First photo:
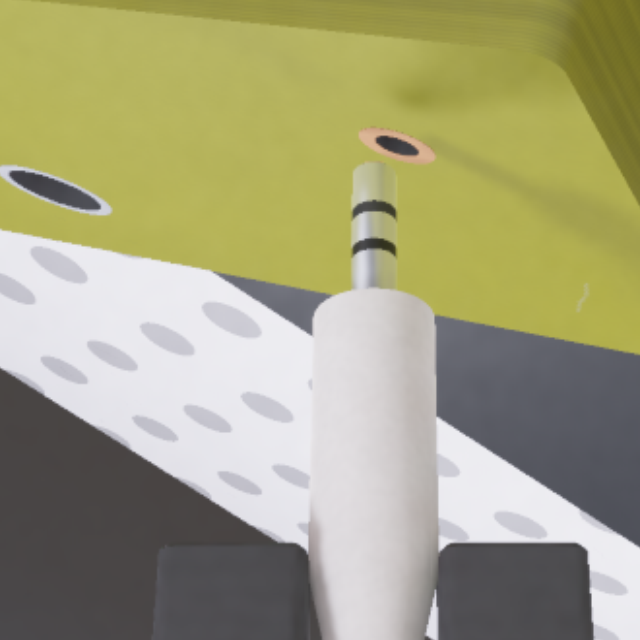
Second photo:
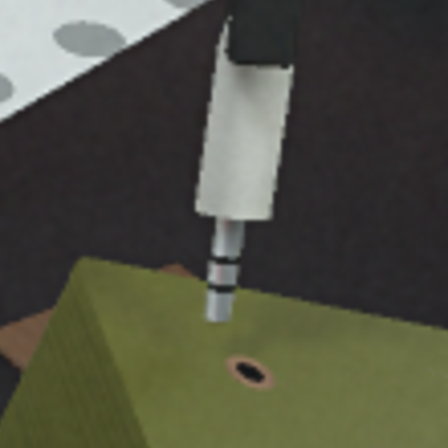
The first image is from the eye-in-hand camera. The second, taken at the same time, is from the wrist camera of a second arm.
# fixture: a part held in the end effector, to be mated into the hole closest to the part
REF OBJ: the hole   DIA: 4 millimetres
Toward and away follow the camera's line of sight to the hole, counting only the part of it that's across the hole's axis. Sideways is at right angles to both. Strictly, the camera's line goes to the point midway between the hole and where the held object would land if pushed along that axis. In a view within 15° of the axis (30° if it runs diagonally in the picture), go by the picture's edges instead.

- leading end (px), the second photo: [215, 322]
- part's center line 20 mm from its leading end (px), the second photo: [239, 164]
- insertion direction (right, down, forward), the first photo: [0.29, -0.95, 0.13]
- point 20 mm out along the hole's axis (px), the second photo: [321, 244]

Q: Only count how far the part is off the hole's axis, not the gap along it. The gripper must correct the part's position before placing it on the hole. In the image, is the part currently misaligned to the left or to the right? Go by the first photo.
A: To the left
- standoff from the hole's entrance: 0.49 cm

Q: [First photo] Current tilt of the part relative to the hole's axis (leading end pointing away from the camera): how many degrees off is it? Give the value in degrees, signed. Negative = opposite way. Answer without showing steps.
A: 20

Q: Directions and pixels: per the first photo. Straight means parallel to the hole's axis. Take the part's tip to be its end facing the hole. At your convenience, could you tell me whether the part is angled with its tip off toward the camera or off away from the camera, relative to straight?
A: Away
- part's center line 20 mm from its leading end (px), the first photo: [373, 389]
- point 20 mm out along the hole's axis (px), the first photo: [327, 363]

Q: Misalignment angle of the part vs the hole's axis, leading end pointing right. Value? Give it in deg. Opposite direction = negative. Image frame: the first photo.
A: -15

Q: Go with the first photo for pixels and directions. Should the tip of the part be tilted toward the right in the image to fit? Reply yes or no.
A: yes
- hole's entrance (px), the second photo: [250, 372]
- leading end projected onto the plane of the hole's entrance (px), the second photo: [199, 353]
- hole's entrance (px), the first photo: [397, 145]
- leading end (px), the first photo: [374, 169]
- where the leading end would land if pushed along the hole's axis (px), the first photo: [392, 114]

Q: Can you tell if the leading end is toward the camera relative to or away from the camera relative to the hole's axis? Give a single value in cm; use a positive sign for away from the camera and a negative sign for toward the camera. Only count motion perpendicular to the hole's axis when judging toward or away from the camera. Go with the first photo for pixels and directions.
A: -0.70

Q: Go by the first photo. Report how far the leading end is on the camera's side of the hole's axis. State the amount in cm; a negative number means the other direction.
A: 0.70
